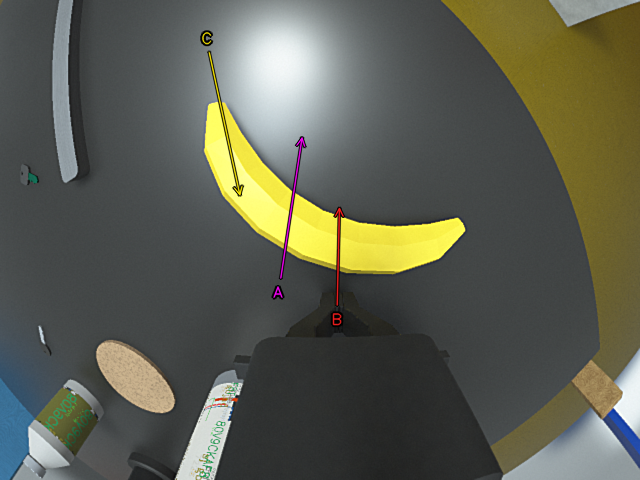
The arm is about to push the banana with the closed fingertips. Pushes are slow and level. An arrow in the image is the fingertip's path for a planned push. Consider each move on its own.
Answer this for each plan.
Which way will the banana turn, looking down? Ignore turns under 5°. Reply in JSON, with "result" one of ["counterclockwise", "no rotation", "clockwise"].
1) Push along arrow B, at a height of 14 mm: {"result": "counterclockwise"}
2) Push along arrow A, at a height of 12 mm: {"result": "clockwise"}
